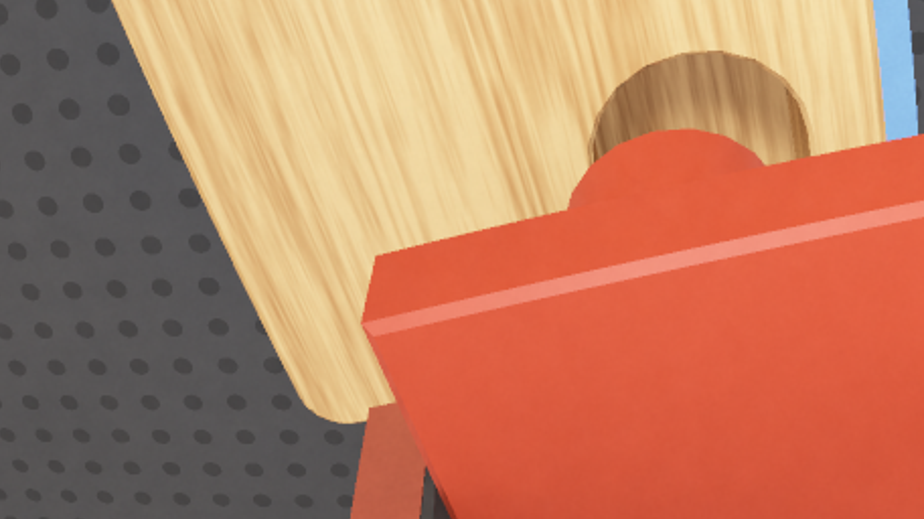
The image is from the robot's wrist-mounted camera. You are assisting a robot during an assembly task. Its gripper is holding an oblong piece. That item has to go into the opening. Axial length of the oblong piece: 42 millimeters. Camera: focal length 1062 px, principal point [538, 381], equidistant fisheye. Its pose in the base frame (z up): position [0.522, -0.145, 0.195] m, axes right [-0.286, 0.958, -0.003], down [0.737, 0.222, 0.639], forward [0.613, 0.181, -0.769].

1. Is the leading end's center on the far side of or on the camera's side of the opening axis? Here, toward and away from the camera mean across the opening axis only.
far side
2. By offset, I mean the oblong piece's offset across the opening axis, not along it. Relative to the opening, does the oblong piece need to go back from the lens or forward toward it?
Forward toward the lens, 4.1 mm.
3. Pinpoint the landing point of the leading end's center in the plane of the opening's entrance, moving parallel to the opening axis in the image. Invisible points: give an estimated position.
[677, 229]
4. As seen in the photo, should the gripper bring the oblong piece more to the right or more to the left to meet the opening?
It should bring it more to the right.
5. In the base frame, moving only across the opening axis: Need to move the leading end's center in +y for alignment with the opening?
yes
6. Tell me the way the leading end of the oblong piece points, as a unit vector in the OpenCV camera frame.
[0.00, -0.63, 0.77]
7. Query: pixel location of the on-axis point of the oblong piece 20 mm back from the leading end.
[703, 358]
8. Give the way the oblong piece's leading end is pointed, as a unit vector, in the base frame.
[0.01, -0.01, -1.00]
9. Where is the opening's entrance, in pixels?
[709, 196]
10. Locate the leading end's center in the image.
[683, 263]
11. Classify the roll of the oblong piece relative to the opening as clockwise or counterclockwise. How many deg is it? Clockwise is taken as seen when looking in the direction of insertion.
1° counterclockwise
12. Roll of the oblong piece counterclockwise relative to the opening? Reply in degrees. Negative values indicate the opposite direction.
1
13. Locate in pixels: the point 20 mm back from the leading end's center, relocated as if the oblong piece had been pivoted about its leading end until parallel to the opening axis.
[701, 358]
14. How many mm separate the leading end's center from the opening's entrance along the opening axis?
8.4 mm
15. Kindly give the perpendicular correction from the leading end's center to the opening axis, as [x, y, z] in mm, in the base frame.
[-6.4, 2.4, 0.0]
